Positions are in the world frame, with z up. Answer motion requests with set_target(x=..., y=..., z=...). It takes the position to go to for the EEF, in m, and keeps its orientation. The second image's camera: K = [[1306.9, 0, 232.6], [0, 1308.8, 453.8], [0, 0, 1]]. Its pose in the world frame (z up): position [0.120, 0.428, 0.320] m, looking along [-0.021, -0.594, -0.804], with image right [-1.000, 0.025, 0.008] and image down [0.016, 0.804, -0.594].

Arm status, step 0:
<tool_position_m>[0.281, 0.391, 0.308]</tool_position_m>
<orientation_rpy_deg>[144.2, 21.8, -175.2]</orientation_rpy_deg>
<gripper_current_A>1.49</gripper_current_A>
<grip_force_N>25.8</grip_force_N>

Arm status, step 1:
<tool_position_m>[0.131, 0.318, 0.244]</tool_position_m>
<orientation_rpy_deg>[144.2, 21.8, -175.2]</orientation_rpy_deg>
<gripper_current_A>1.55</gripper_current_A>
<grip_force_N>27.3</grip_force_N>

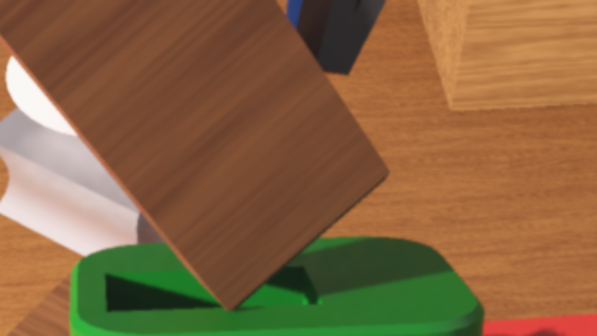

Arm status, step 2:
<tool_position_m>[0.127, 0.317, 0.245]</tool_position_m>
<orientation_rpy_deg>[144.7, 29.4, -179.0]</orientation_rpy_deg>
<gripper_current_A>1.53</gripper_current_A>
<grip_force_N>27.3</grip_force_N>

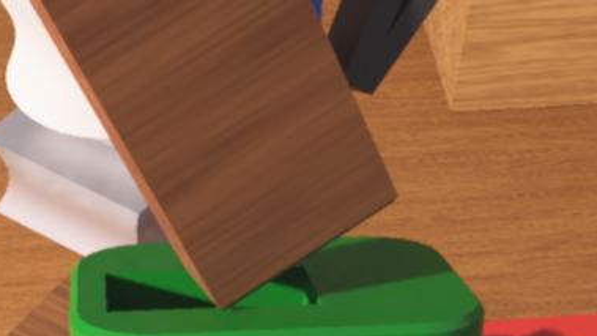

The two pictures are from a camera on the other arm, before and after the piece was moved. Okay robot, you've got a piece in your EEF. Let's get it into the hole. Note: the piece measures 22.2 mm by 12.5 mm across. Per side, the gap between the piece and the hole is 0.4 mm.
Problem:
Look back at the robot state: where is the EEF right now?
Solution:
[0.127, 0.317, 0.245]

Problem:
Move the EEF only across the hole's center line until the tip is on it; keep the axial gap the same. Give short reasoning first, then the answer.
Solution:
Now at [0.127, 0.317, 0.245]
Move by [0.009, 0.000, 0.000]
x: 0.127 + 0.009 = 0.136
y: 0.317 + 0.000 = 0.317
z: 0.245 + 0.000 = 0.245
So: set_target(x=0.136, y=0.317, z=0.245)

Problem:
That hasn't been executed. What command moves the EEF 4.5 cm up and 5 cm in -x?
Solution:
set_target(x=0.077, y=0.317, z=0.290)

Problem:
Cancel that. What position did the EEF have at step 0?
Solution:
[0.281, 0.391, 0.308]
